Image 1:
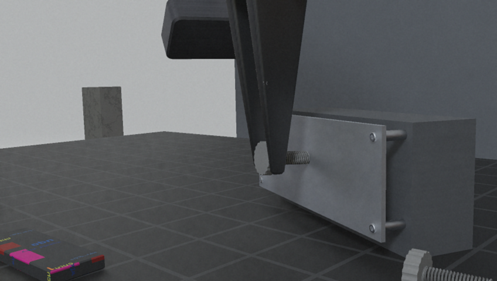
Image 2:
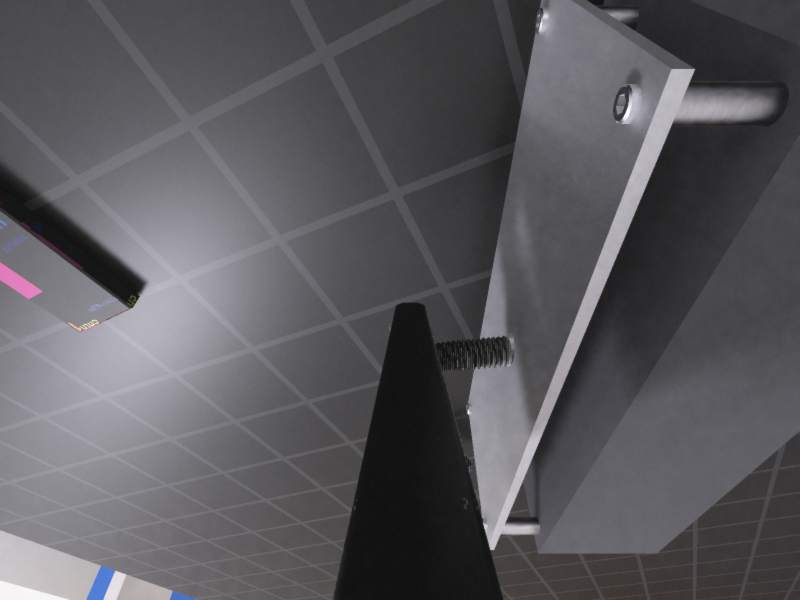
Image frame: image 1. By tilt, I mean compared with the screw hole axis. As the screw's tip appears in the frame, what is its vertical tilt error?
Tip tilted down
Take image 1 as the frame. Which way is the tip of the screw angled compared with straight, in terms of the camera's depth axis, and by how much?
Away from the camera, 4°
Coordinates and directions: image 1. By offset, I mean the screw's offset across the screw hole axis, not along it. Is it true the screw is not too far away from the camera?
Yes
